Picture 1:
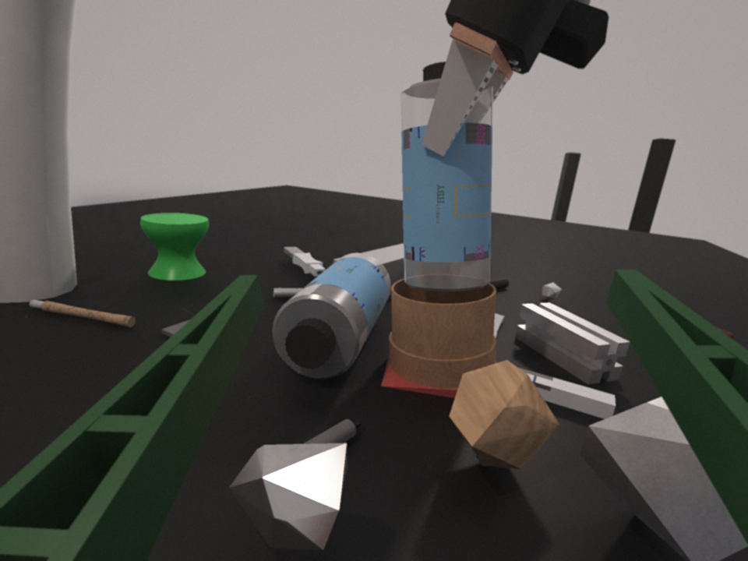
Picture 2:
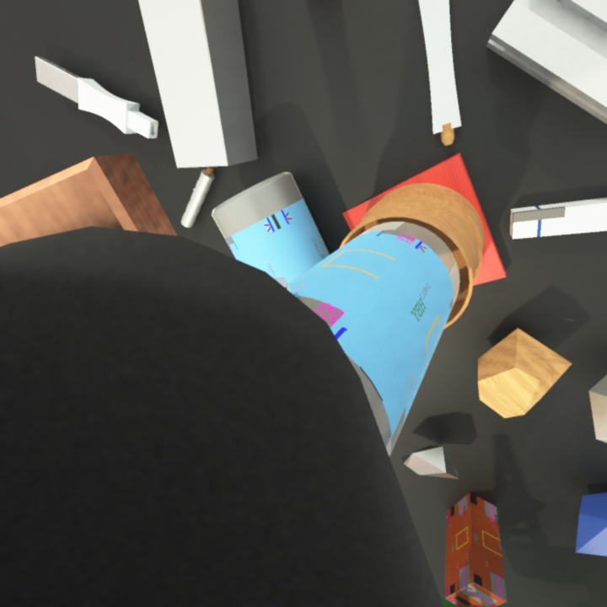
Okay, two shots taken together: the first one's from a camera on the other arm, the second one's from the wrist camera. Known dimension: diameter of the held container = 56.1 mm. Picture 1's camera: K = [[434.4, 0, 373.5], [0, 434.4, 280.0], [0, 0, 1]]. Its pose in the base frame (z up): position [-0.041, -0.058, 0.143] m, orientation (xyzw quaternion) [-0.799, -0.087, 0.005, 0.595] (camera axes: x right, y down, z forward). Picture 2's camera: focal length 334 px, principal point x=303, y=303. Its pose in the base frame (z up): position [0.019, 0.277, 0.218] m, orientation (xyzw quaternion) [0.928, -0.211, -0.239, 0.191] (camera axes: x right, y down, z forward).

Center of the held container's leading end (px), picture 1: x=446, y=283
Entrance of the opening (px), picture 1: x=442, y=287
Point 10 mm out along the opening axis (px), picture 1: x=443, y=273
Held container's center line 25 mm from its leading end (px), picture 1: x=446, y=245
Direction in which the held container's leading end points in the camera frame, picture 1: [0.03, 0.98, 0.19]
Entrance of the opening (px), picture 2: x=397, y=281
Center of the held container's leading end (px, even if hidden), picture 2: x=398, y=277
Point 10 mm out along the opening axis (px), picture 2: x=392, y=290
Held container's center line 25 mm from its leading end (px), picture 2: x=381, y=298
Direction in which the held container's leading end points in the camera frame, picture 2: [0.52, -0.42, 0.75]
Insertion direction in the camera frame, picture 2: [0.46, -0.49, 0.74]
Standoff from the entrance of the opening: 2.5 mm
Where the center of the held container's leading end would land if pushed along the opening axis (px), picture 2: x=399, y=275
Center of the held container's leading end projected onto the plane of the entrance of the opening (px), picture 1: x=446, y=286
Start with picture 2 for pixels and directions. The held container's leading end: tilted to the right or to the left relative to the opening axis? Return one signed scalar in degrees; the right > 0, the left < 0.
+5
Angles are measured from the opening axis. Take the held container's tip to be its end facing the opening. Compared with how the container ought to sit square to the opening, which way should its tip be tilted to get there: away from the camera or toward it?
Toward it
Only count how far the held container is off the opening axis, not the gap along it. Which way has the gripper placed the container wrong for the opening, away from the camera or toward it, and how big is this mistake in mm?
Toward the camera, 3.5 mm.
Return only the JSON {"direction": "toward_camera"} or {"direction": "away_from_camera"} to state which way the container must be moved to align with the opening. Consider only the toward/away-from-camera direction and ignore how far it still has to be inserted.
{"direction": "away_from_camera"}
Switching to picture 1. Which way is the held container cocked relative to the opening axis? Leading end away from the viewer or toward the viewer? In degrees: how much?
Toward, 5 deg
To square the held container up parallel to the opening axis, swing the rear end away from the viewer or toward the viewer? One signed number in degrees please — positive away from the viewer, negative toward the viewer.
-5
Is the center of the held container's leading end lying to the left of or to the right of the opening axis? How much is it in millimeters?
Right, 2.4 mm
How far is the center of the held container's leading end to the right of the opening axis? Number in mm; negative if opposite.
+2.4
